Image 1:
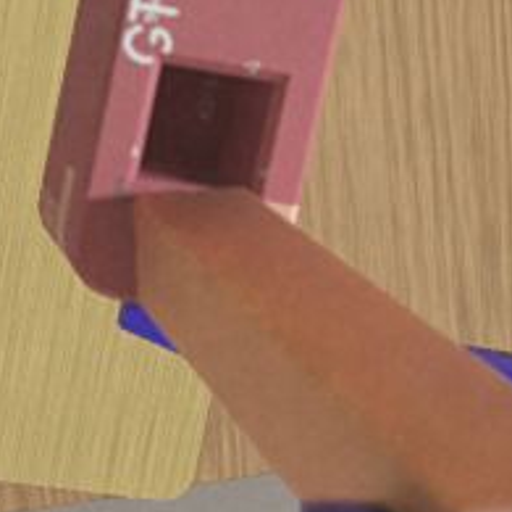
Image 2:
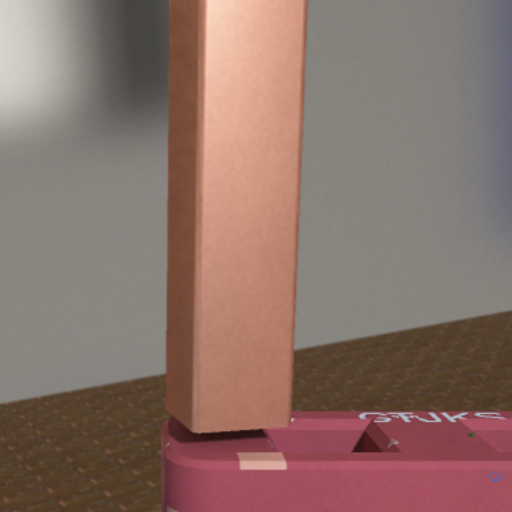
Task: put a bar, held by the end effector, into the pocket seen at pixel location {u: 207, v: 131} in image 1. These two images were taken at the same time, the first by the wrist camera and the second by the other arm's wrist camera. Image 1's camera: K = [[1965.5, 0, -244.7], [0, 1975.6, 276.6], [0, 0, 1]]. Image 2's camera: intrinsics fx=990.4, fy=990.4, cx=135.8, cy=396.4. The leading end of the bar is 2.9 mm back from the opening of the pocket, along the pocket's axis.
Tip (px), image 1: (193, 247)
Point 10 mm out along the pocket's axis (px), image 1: (224, 142)
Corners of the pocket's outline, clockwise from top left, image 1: (162, 63), (277, 83), (251, 197), (138, 178)
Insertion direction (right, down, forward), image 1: [0.01, -0.22, 0.98]
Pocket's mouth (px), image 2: (325, 434)
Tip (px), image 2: (226, 416)
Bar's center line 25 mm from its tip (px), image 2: (230, 247)
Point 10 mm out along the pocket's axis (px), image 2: (328, 369)
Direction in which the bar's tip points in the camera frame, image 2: [0.00, 0.97, 0.24]
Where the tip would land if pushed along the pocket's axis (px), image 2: (225, 435)
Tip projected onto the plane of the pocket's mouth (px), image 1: (188, 242)
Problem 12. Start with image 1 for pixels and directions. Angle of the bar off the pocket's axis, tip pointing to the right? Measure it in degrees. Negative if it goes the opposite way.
0
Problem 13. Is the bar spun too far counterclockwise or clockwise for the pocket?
Counterclockwise
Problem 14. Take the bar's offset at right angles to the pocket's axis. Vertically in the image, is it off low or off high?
Low
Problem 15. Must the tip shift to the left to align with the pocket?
No
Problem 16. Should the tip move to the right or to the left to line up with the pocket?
Right
